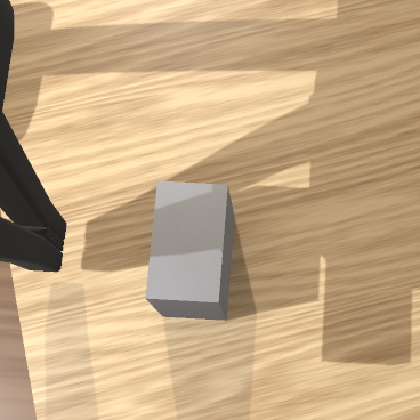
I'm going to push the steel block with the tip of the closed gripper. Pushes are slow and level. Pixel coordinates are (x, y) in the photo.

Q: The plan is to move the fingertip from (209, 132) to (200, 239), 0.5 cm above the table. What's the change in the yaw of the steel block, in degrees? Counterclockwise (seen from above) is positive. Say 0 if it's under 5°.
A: 0
